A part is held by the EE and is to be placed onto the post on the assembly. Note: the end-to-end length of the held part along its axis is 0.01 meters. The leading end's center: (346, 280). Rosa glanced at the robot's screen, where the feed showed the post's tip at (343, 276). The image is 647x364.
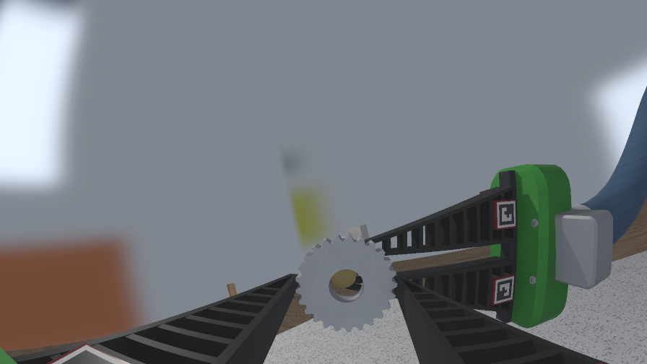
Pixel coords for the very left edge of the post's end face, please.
(334, 276)
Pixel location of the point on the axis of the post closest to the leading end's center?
(343, 278)
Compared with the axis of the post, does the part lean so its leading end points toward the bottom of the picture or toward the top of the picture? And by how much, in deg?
0°
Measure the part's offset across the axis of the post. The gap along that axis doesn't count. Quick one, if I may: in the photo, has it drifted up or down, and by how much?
Down, 0.8 mm
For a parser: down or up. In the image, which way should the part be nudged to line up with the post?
up
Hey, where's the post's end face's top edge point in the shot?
(343, 268)
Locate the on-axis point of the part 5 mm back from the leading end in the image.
(346, 283)
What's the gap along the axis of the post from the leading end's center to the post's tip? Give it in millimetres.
Unclear from nearly end-on: probably 0 to 13 mm. A look from the side would settle it.
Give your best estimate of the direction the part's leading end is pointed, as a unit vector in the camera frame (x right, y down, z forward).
[0.08, 0.09, 0.99]
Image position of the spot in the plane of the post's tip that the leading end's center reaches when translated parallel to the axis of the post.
(346, 278)
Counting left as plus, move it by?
1.3 mm
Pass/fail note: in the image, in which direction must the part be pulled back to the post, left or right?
Left
